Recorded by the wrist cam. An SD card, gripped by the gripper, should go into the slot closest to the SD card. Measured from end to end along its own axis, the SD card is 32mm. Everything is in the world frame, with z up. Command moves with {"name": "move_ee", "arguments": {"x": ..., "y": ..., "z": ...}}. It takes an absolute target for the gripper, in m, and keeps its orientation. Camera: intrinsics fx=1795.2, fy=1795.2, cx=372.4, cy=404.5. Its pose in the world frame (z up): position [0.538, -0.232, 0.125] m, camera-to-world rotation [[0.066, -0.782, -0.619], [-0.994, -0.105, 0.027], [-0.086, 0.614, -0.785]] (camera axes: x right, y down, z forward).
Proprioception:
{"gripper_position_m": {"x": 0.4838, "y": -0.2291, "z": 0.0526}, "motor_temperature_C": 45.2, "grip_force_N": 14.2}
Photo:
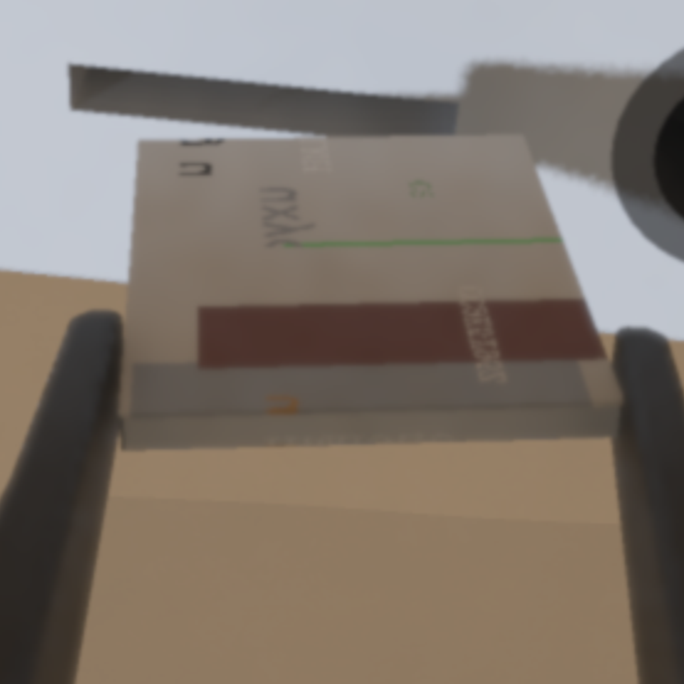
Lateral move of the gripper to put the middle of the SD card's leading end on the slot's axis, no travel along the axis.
{"name": "move_ee", "arguments": {"x": 0.4837, "y": -0.2240, "z": 0.0526}}
